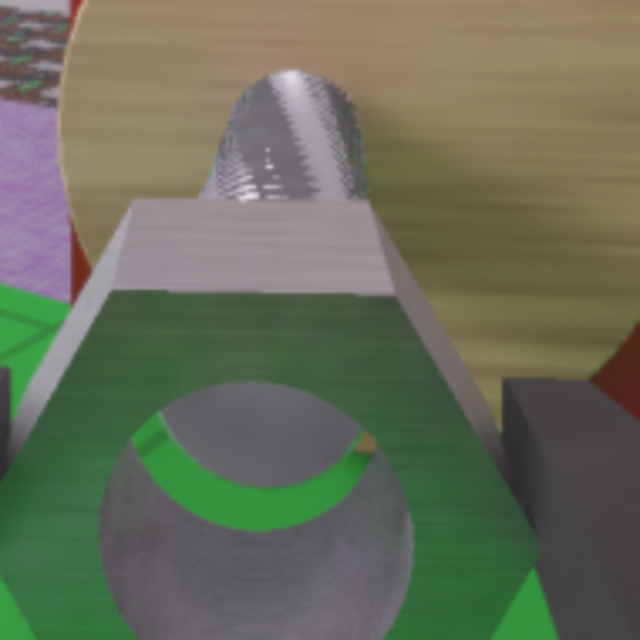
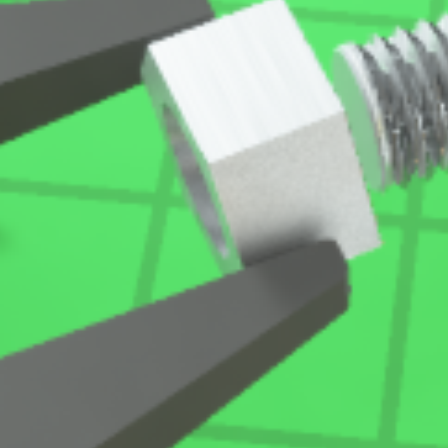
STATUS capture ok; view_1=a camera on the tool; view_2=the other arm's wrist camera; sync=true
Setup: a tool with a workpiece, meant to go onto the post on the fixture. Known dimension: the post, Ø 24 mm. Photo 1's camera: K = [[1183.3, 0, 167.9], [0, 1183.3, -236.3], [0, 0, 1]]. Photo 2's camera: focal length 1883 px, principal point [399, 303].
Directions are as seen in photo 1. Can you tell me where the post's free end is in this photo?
[259, 374]

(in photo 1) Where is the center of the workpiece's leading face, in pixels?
[253, 400]

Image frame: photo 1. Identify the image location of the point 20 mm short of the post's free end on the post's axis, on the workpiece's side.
[243, 486]

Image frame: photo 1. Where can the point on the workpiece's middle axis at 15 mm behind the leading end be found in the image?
[254, 496]

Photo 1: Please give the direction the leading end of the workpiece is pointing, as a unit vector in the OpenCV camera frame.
[0.07, 0.01, 1.00]

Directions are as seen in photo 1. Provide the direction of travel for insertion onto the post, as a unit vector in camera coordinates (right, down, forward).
[0.15, 0.04, 0.99]

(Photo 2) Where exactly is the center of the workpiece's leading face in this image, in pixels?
[321, 130]

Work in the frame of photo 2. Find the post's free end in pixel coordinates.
[355, 121]

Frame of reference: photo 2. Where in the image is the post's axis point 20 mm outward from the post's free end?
[228, 159]

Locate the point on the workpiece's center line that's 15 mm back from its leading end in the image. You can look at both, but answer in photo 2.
[228, 167]

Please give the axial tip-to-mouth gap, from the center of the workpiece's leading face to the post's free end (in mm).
5

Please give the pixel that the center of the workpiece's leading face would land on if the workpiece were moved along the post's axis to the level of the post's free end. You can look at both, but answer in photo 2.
[355, 120]

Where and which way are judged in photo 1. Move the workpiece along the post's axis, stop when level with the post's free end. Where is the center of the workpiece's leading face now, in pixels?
[257, 374]

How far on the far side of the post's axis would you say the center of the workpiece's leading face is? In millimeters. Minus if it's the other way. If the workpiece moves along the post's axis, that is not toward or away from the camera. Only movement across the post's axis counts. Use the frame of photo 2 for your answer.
0

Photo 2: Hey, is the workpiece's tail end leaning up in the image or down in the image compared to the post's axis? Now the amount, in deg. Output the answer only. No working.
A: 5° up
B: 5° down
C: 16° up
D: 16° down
B

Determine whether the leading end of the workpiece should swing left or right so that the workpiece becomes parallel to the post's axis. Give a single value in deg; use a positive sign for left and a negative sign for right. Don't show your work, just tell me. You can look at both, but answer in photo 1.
-5

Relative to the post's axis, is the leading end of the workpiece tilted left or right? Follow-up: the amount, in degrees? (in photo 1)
5° left
